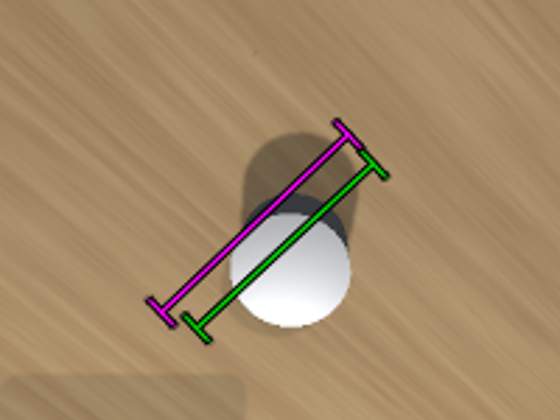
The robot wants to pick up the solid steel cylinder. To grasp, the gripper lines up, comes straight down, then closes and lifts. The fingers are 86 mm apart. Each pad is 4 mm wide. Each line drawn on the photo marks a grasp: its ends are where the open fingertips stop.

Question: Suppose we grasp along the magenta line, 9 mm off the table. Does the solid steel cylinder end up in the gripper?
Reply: No
